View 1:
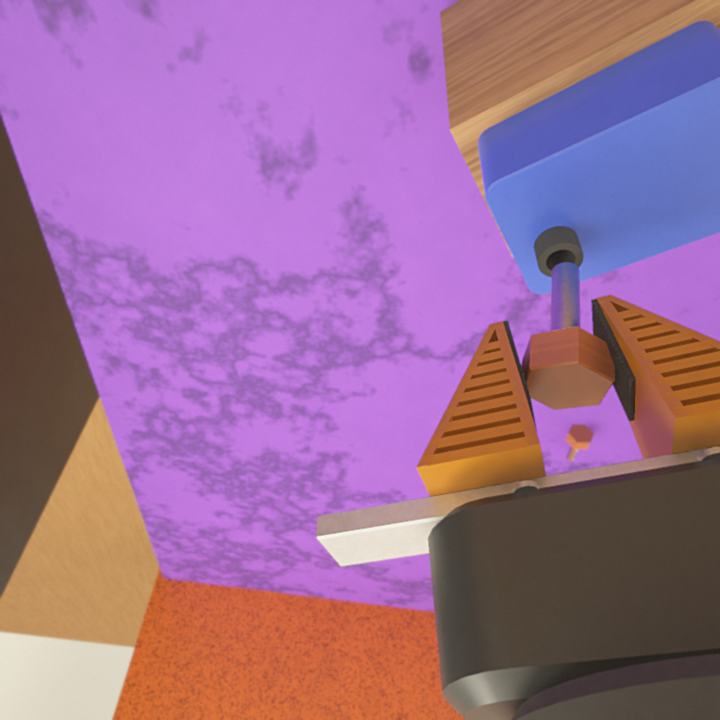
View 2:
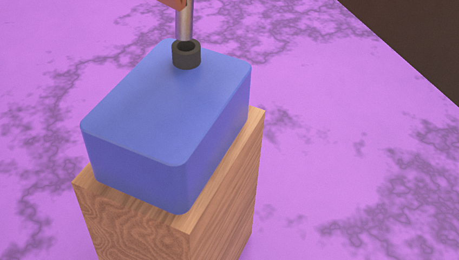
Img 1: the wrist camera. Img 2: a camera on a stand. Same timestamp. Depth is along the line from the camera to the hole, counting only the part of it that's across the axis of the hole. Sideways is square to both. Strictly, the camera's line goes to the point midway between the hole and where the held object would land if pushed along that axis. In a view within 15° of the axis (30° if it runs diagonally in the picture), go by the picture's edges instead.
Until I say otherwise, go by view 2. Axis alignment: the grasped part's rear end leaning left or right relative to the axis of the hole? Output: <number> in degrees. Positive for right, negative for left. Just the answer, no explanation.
+4

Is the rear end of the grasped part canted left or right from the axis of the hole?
right

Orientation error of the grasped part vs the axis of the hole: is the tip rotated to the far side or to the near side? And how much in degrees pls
near side, 10°

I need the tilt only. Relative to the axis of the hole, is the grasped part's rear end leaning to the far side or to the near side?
far side
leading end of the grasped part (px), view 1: x=565, y=272
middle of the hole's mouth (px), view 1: x=560, y=260
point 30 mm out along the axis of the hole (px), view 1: x=580, y=331
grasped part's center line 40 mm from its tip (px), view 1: x=565, y=383
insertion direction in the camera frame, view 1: [0.07, -0.75, 0.66]
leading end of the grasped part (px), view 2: x=183, y=37
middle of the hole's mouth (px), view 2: x=185, y=45
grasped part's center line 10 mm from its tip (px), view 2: x=184, y=15
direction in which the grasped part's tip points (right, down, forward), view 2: [-0.08, 0.81, 0.58]
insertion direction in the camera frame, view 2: [-0.03, 0.69, 0.72]
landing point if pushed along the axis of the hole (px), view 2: x=184, y=46
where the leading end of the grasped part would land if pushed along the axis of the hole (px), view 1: x=562, y=261

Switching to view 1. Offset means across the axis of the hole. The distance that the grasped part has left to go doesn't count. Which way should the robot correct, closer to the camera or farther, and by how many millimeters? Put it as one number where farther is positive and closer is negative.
-0.6 mm

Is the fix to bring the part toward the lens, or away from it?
Toward the lens, 0.6 mm.
